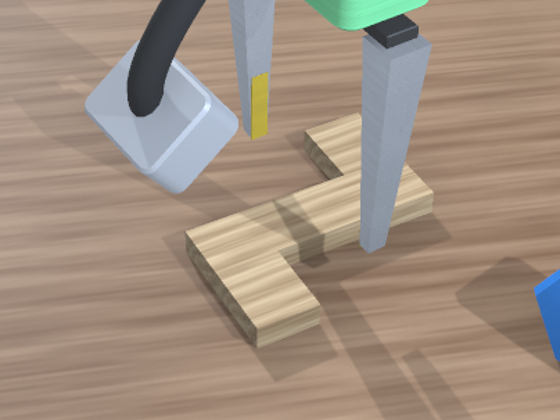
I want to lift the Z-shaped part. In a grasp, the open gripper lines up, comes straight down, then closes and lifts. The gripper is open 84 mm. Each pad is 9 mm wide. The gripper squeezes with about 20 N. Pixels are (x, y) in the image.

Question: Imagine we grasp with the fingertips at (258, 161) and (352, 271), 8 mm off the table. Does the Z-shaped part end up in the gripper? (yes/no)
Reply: yes
